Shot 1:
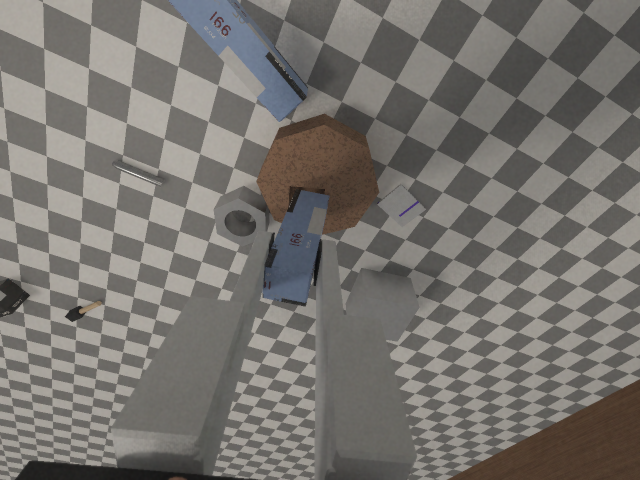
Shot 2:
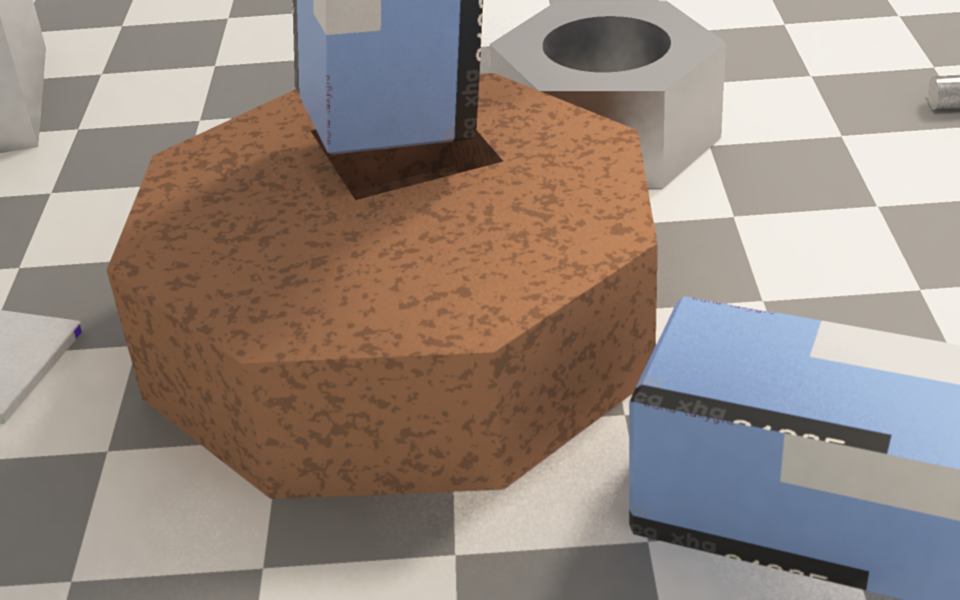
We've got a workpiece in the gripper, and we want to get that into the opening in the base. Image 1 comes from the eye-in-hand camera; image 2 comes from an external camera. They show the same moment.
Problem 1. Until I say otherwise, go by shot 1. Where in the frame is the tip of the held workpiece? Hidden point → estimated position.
(310, 206)

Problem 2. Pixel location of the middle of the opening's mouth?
(306, 203)

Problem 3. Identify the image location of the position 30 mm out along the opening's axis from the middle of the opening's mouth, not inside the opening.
(303, 226)

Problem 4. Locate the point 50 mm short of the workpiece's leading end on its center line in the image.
(297, 248)

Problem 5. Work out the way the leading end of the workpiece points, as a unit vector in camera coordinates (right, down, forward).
[0.13, -0.57, 0.81]

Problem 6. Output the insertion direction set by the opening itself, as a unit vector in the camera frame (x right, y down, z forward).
[0.01, -0.59, 0.80]

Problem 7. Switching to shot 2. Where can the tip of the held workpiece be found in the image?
(383, 115)

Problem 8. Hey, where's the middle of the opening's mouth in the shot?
(404, 145)

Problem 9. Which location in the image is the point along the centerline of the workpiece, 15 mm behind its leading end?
(384, 26)

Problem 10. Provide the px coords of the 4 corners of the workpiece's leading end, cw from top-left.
(301, 93), (428, 81), (468, 139), (332, 154)

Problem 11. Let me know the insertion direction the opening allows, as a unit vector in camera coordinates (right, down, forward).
[0.06, 0.81, 0.59]

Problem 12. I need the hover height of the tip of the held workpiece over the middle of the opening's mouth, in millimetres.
7.3 mm

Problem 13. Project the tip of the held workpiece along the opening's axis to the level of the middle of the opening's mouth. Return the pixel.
(387, 155)

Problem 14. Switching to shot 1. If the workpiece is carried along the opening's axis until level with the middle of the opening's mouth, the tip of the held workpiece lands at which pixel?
(311, 201)

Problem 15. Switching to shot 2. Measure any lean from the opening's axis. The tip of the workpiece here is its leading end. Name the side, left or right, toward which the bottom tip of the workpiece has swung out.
left

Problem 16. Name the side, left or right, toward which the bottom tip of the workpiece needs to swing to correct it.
right

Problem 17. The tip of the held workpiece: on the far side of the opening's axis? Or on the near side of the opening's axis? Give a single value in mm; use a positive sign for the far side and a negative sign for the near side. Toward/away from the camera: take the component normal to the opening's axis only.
-2.7

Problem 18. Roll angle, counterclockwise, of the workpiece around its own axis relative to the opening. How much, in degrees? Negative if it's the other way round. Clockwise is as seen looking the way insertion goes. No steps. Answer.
-3

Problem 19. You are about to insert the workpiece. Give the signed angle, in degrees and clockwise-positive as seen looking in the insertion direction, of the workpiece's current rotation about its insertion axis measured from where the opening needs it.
+3°

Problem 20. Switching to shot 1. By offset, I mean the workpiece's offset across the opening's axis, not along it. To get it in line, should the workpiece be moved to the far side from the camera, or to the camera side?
To the far side from the camera, 1.8 mm.

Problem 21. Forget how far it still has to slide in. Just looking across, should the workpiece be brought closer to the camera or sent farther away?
farther away
